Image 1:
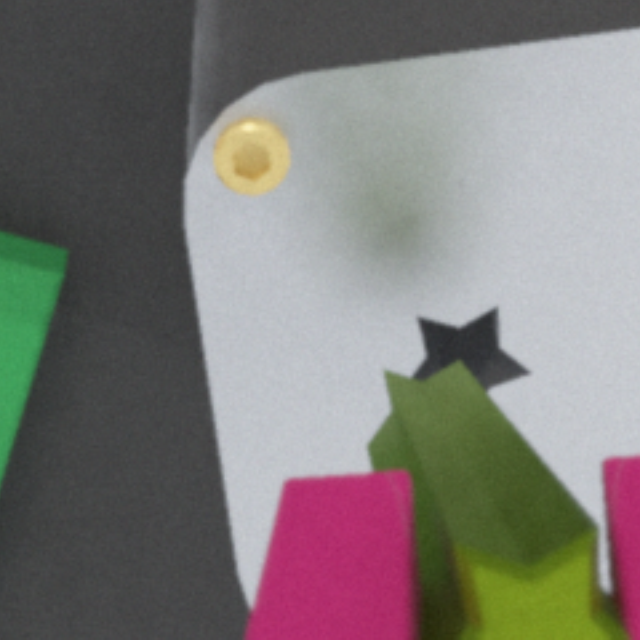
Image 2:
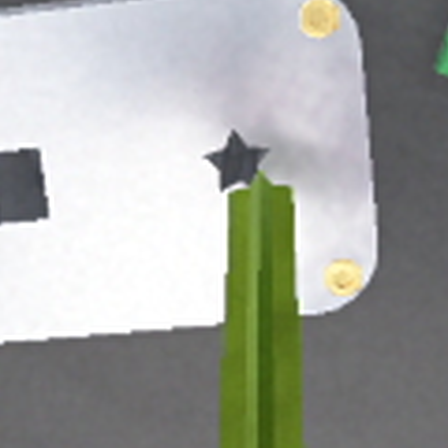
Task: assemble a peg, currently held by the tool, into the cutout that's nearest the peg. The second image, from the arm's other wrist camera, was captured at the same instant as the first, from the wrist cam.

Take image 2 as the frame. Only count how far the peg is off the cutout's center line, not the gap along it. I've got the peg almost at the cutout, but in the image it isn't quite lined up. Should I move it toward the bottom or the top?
top

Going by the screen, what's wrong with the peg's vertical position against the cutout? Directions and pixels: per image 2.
It's low

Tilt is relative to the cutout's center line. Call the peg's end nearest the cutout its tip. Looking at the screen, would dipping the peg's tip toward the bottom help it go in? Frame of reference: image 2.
Yes

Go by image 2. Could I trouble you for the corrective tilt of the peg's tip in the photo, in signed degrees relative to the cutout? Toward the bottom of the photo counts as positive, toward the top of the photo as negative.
+22°

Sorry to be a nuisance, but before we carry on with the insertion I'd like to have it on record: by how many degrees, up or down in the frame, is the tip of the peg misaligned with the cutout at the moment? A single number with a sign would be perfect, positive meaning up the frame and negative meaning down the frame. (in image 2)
+22°

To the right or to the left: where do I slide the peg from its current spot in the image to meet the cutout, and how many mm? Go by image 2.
To the left, 3.8 mm
